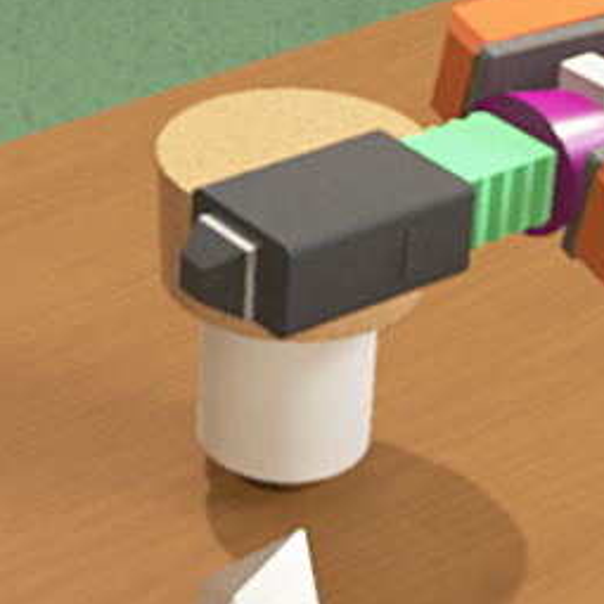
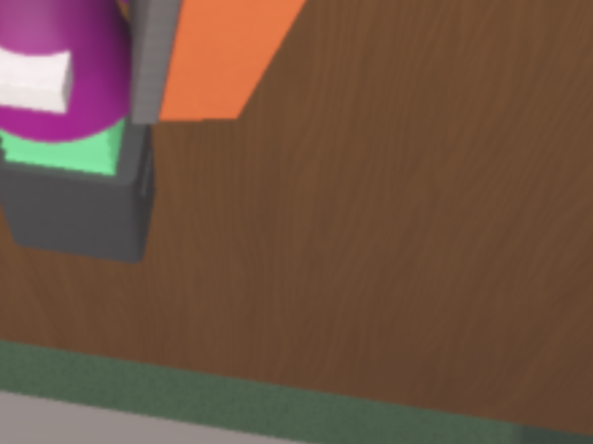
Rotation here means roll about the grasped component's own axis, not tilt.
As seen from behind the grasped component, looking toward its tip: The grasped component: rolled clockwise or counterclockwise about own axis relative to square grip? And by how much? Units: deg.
clockwise, 12°
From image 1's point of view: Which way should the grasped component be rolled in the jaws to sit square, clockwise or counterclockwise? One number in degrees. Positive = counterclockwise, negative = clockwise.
-12
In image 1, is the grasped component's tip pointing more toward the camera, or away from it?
toward
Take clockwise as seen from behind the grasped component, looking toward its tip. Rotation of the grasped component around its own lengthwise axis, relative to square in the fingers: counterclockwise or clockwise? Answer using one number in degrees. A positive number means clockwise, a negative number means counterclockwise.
12
